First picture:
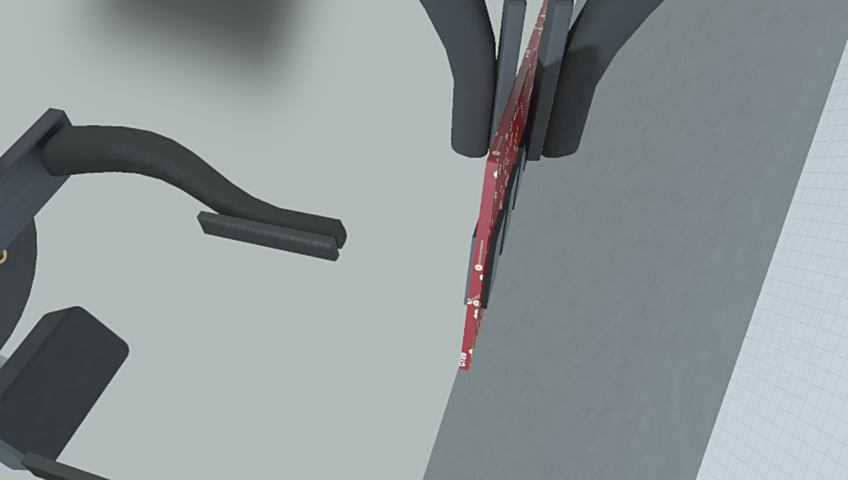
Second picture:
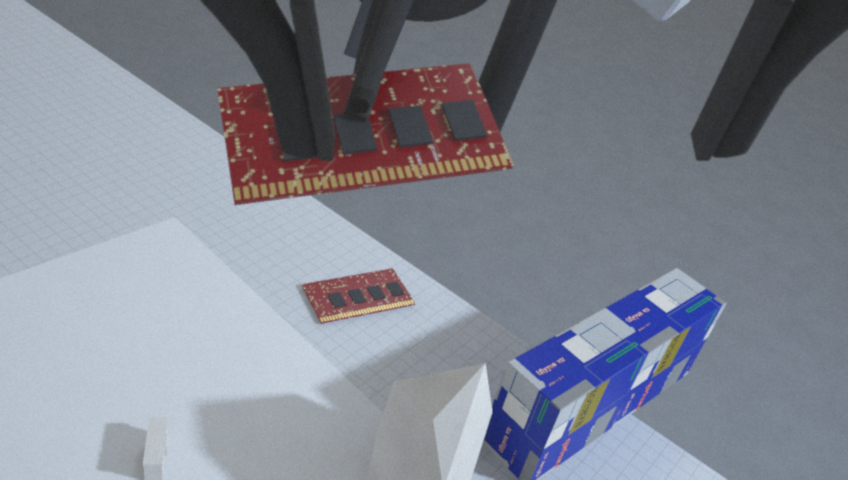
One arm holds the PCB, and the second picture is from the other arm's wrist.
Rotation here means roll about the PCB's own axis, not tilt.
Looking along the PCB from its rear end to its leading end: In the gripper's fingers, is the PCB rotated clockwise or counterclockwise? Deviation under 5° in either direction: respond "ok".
Clockwise
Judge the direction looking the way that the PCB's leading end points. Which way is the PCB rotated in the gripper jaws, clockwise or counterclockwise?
Clockwise
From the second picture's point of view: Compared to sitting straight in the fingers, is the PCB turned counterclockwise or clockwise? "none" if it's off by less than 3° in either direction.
Counterclockwise
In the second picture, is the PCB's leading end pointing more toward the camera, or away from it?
Toward
